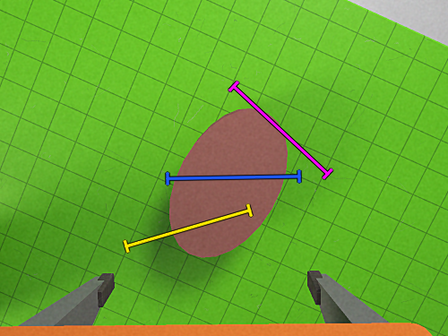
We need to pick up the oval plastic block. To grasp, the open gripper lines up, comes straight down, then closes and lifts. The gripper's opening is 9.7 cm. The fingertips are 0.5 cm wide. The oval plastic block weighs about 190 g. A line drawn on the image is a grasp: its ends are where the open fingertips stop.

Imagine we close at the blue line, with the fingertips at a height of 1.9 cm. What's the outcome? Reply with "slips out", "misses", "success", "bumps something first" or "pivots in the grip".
success
